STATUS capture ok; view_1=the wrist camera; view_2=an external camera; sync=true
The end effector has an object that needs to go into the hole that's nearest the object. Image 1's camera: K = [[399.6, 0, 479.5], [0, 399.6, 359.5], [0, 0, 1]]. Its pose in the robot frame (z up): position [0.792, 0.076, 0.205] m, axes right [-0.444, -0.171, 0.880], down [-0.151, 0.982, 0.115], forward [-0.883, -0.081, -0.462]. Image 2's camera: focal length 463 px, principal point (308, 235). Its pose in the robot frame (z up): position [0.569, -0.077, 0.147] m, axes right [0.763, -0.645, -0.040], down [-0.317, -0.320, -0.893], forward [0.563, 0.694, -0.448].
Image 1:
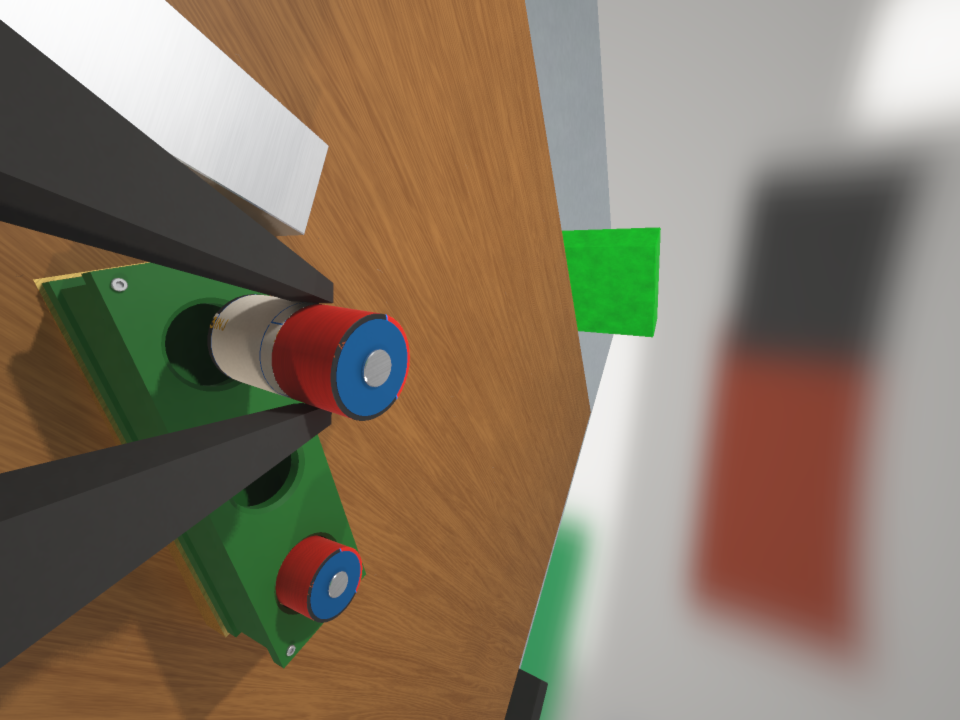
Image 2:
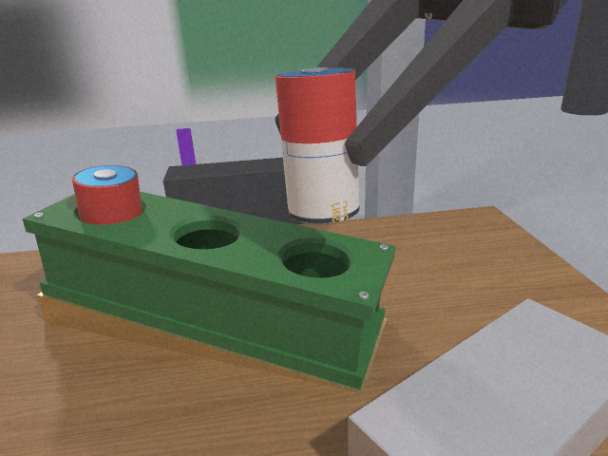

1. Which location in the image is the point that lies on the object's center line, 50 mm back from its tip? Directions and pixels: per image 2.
(316, 99)

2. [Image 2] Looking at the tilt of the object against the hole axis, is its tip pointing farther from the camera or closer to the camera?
Closer

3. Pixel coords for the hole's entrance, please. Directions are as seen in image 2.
(316, 256)

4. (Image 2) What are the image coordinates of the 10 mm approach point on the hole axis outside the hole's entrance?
(317, 238)

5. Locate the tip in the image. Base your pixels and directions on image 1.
(254, 338)

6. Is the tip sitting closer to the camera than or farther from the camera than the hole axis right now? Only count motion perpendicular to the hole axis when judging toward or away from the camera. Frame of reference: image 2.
Closer

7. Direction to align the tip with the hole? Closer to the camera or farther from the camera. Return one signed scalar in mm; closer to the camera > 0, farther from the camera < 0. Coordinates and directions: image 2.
-2

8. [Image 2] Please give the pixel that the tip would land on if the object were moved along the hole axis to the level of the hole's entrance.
(320, 258)

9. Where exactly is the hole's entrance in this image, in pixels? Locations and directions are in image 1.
(216, 344)

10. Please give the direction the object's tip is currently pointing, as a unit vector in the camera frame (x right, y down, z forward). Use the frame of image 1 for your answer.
[-0.87, -0.17, 0.47]

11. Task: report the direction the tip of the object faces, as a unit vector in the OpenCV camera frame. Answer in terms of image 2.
[0.07, 0.91, 0.41]

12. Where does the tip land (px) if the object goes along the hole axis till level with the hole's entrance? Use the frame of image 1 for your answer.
(217, 338)

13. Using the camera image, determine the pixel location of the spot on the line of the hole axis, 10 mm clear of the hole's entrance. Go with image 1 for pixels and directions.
(230, 344)

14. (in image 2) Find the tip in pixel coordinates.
(323, 210)
